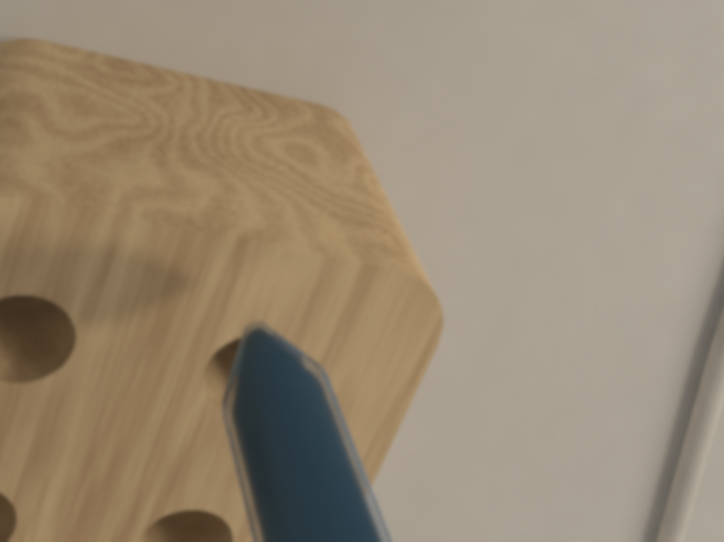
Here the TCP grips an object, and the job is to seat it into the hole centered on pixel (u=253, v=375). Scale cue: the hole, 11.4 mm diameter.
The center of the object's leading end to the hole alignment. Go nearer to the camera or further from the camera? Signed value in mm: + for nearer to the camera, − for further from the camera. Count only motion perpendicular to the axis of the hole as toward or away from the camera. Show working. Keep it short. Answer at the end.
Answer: Leading end at [255, 331], hole at [253, 375]
Gap along the axis ≈ 7.8 mm
Pushed straight in, it lands at [244, 281]
Its miss has a component of 93.8 px nearer to the camera
Scale that way ≈ 7.34 px/mm
Offset = 93.8 / 7.34 = 12.8 mm
So: -12.8

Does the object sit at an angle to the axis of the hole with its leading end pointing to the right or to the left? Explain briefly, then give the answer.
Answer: Leading end at [255, 331]
20 mm back along its center line: [308, 501]
If it were straight, that would be at [293, 504]
The difference has a component of 15.2 px to the right
At about 12.69 px/mm, that's 15.2 / 12.69 = 1.2 mm
Its back end leans asin(1.2 / 20) = 3° that way, so its leading end points to the left
So: left

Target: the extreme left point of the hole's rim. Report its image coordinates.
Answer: [203, 387]

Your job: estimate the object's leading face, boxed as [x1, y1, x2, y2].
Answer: [243, 321, 267, 341]

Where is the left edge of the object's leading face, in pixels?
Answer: [243, 334]

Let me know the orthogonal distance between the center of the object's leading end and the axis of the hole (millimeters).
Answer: 12.8
